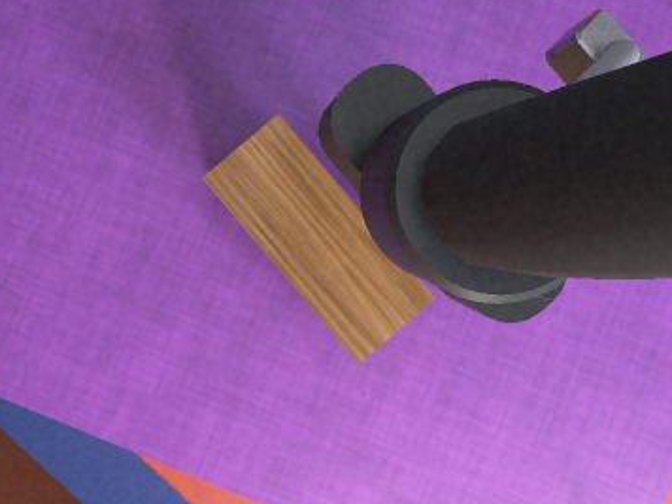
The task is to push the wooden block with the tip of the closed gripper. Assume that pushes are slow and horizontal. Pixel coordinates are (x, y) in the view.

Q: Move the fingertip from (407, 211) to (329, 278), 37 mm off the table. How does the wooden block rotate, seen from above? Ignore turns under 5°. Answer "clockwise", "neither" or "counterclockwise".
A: clockwise
